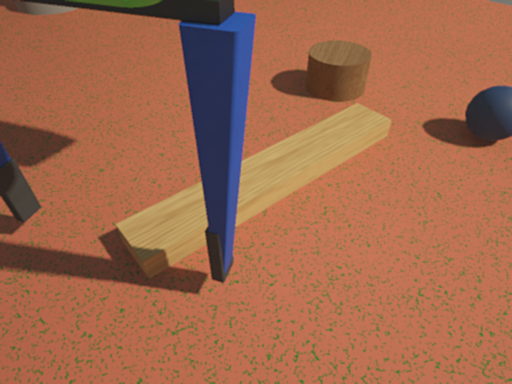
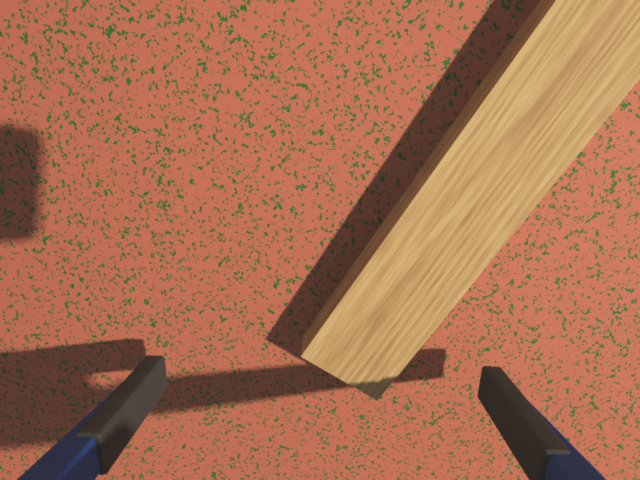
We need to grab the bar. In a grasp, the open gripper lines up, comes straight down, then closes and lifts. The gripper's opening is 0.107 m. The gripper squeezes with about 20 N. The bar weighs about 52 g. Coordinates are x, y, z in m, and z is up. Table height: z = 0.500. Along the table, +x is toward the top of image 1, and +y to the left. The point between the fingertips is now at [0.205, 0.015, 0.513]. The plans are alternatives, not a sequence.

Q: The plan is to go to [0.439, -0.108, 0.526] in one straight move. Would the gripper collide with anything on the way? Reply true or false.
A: true

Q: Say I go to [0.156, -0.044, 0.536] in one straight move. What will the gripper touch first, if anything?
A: Nothing

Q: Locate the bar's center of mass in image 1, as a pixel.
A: [275, 172]

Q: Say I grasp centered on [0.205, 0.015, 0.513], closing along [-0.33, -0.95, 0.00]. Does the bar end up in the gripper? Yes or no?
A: No

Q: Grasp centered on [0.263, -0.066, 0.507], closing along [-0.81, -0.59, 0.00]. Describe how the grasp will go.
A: It's held firmly, and lifts cleanly.

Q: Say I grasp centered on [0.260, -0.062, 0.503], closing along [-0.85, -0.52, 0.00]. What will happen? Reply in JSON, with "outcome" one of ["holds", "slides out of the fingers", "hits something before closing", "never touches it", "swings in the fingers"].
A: {"outcome": "holds"}

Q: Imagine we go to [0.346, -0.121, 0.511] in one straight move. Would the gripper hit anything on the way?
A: No

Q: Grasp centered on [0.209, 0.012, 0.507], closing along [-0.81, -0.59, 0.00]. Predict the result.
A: It's held firmly, and lifts cleanly.

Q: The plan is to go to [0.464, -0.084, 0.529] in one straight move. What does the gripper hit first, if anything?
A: The cylinder

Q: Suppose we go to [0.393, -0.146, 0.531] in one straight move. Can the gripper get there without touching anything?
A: Yes.

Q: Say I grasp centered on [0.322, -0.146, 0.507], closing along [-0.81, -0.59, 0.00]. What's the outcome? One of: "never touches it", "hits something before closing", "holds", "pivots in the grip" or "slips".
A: hits something before closing

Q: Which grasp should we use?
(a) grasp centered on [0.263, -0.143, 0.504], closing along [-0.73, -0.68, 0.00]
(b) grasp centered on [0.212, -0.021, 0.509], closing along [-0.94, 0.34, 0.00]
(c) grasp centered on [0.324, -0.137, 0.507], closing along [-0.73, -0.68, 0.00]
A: (c)

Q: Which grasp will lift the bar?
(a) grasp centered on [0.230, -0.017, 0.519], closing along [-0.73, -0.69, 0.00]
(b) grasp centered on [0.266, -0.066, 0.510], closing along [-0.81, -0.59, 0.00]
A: (b)

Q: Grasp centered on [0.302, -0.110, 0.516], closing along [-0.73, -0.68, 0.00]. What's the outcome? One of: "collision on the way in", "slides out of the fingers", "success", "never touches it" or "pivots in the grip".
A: never touches it

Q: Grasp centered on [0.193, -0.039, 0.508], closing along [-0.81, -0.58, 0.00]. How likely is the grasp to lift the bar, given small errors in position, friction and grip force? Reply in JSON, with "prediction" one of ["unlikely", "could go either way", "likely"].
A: {"prediction": "could go either way"}
